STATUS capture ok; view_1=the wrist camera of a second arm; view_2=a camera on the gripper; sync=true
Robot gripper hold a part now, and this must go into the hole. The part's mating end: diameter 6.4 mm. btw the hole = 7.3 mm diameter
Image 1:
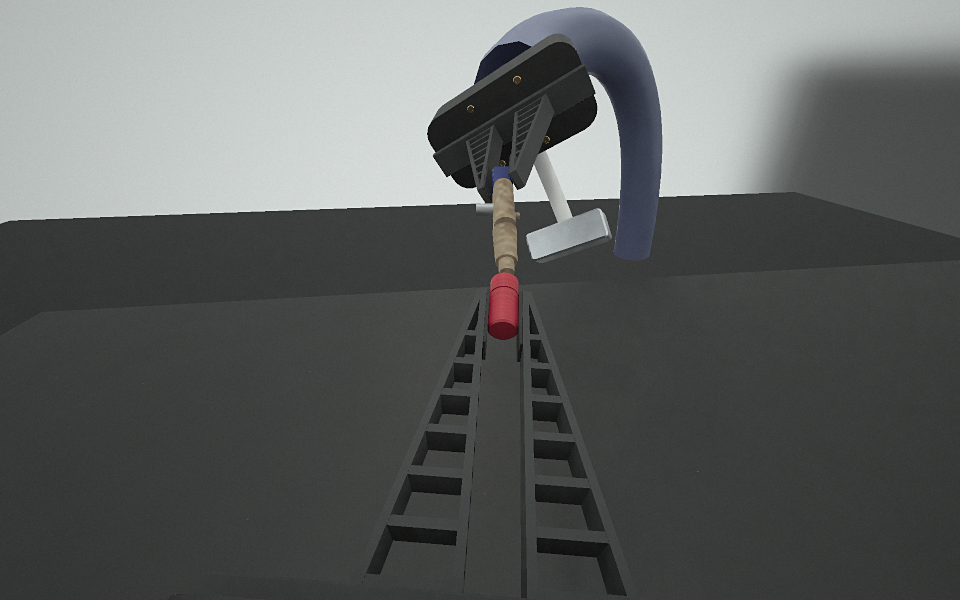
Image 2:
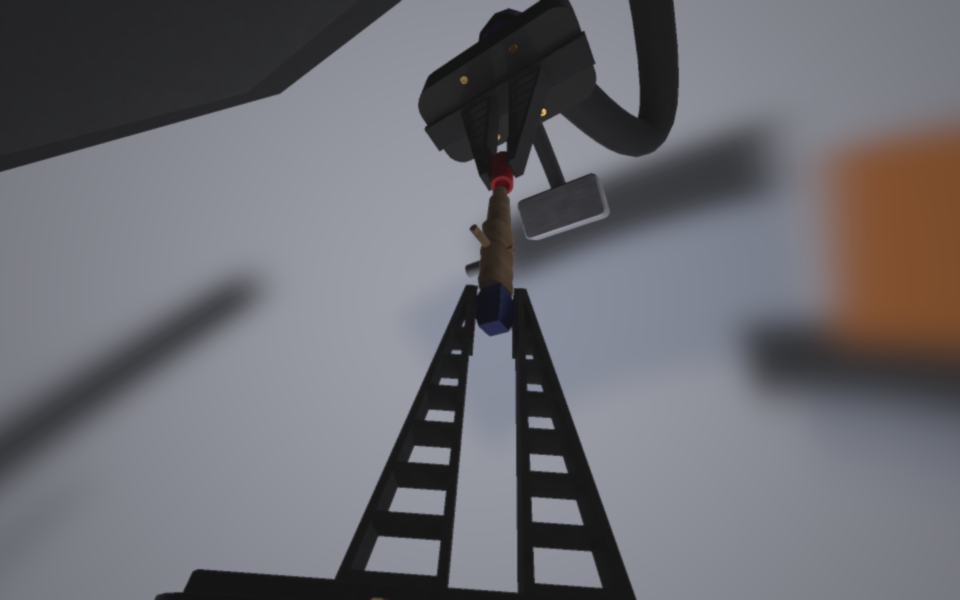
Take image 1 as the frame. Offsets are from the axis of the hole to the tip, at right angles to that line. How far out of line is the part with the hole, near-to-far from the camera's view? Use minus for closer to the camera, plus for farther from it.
+4 mm

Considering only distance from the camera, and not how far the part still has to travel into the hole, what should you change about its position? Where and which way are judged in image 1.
Move it closer to the camera

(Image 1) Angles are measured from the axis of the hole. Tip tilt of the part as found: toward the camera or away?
As found, the tip is tilted 6° away from the camera.

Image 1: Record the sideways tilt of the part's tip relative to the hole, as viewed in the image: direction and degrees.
Right, 3°

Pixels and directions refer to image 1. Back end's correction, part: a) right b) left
a

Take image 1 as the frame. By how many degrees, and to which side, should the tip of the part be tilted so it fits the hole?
3° to the left

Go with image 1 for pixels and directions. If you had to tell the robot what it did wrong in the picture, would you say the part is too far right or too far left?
I'd say it's too far right.
